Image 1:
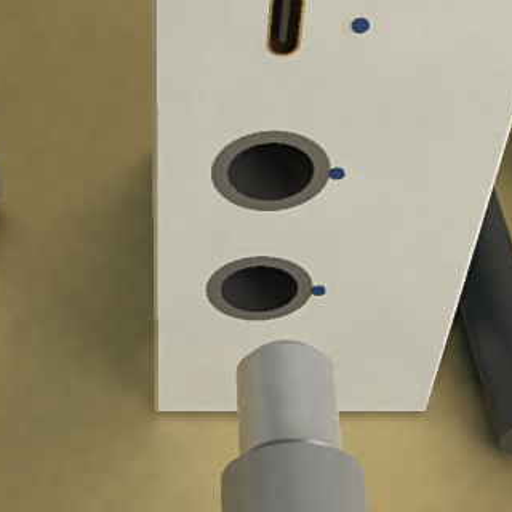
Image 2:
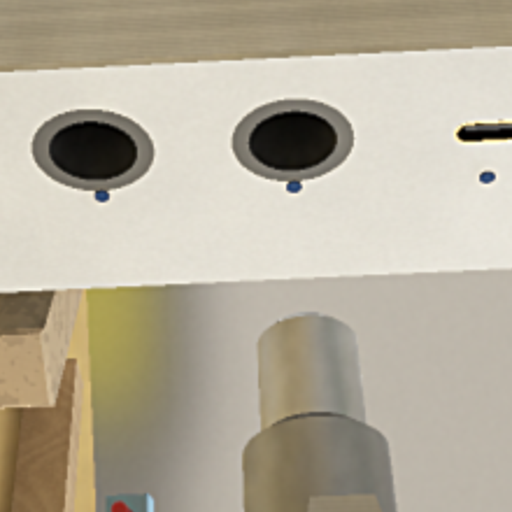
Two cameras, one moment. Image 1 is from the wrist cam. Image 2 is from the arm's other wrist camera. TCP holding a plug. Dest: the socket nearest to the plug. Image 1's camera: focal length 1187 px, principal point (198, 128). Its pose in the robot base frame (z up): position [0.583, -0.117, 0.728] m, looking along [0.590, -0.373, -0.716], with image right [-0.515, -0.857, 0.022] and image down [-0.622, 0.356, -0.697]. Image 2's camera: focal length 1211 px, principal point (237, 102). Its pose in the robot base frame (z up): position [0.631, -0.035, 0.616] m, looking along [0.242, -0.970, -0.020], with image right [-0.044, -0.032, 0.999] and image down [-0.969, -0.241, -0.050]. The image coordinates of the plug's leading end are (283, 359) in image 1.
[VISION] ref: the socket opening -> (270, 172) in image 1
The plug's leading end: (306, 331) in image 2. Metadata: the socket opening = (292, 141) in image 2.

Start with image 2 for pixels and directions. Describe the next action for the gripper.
It's lined up and straight, so slide it straight in.
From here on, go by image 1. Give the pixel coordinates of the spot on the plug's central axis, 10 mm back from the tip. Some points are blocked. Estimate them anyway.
(289, 442)
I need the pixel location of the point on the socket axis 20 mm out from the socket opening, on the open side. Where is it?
(280, 305)
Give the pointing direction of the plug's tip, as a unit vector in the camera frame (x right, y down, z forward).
[-0.01, -0.71, 0.70]
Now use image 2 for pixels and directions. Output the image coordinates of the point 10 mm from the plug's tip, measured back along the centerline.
(312, 417)
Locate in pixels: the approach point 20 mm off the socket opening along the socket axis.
(302, 277)
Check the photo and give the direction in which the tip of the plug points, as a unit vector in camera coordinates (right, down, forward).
[-0.03, -0.71, 0.70]
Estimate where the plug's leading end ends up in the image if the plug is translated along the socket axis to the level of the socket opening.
(292, 141)
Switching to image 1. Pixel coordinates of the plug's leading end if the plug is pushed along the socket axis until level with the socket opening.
(270, 172)
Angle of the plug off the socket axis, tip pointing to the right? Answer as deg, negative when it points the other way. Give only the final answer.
0
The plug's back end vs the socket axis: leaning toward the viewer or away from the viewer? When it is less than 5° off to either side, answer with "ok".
ok
